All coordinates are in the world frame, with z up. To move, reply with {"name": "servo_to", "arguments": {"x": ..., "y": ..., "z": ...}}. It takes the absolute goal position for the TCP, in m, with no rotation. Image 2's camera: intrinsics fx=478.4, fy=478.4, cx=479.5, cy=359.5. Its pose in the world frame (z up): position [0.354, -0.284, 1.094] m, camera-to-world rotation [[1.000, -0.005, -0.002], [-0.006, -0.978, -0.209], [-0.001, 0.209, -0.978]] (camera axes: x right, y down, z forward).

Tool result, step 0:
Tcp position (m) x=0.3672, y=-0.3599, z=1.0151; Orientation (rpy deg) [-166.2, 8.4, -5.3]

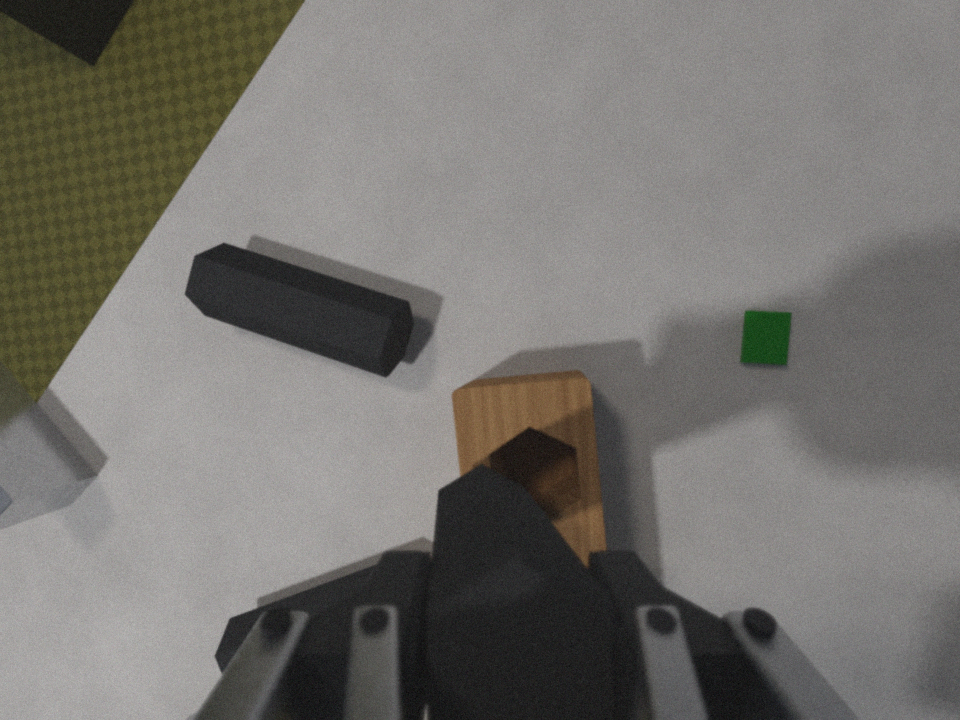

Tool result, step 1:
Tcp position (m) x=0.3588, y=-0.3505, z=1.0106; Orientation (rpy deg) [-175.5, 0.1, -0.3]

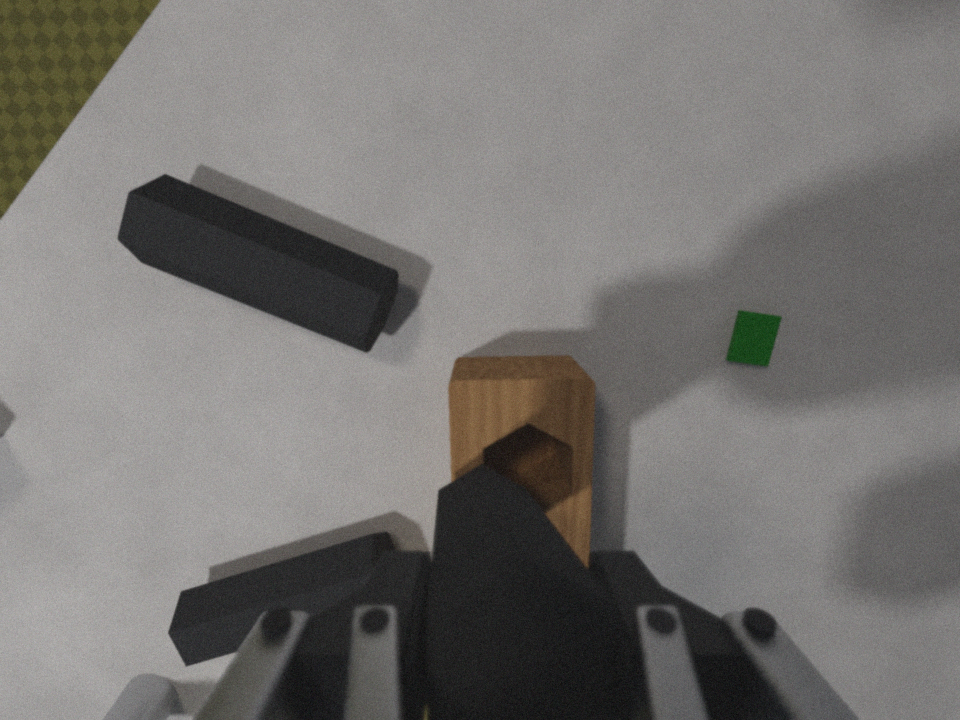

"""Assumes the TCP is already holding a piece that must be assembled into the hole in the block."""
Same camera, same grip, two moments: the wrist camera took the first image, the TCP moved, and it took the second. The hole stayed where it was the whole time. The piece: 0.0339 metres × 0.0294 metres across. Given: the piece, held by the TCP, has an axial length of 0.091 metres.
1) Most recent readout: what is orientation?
[-175.5, 0.1, -0.3]
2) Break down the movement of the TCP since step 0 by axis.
x=-0.0084, y=0.0094, z=-0.0045
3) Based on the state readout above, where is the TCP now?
x=0.3588, y=-0.3505, z=1.0106
